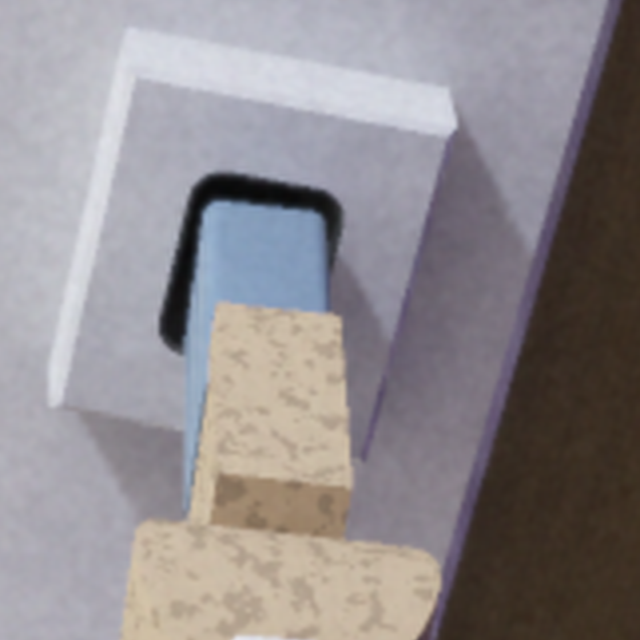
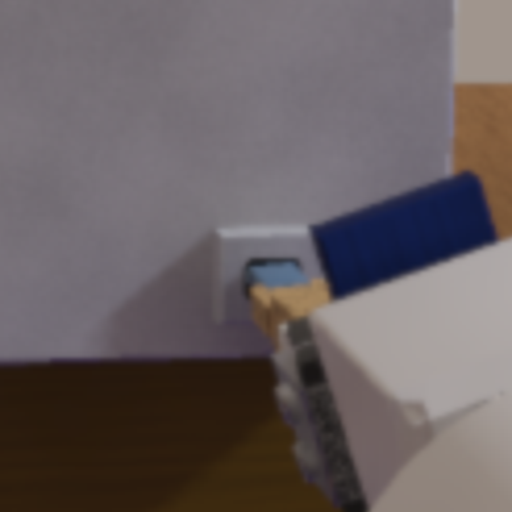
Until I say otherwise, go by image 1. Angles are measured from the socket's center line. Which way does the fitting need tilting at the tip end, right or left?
Left
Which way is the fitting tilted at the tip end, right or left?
Right
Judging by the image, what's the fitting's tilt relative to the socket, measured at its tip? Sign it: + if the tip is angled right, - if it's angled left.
2°
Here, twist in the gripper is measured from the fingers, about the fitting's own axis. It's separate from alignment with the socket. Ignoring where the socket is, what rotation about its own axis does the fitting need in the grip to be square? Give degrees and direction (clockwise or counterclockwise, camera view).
13° counterclockwise
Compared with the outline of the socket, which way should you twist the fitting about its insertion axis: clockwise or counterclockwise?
Twist it clockwise.
